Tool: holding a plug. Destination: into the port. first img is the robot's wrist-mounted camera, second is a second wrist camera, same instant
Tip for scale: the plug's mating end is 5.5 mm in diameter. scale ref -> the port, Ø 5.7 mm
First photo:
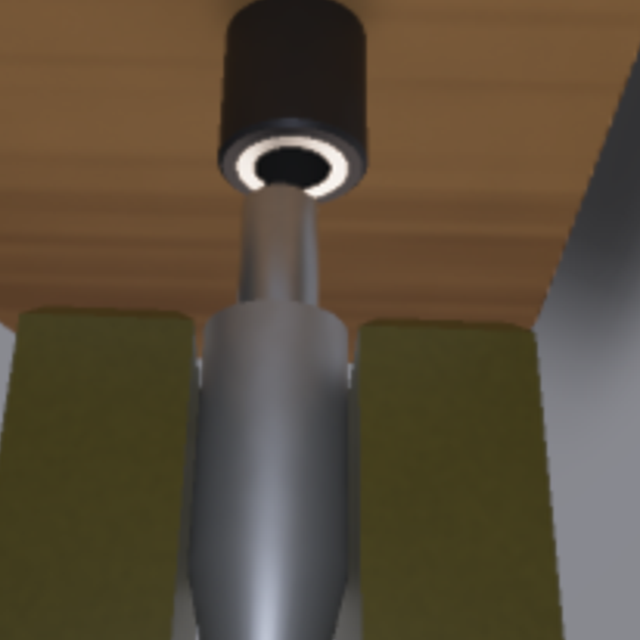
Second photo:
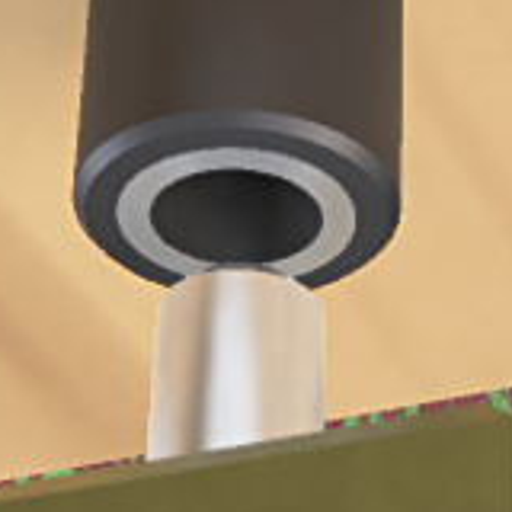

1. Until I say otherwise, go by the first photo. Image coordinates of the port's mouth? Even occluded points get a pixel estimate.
x=292, y=168
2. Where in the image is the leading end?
x=280, y=197
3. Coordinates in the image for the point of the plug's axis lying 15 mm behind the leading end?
x=273, y=390
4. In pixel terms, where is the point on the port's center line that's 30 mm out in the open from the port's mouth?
x=281, y=585
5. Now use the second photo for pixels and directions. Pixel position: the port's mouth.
x=236, y=217
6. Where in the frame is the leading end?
x=242, y=294
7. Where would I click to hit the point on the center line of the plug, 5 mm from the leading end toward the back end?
x=235, y=427
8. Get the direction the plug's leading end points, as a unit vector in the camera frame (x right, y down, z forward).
[0.05, -0.84, 0.54]
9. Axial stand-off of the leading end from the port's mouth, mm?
2.5 mm
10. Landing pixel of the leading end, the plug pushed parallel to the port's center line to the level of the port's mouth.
x=245, y=229
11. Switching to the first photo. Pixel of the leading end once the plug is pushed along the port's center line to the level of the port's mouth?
x=281, y=168
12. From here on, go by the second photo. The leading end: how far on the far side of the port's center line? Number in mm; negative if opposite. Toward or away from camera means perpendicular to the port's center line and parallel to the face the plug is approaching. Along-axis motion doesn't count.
+0.7
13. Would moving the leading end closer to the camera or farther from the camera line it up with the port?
Closer
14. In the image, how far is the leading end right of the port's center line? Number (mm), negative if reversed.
+0.3
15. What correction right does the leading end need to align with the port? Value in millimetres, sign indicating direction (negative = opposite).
-0.3
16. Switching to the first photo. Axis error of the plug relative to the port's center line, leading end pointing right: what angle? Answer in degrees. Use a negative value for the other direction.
0
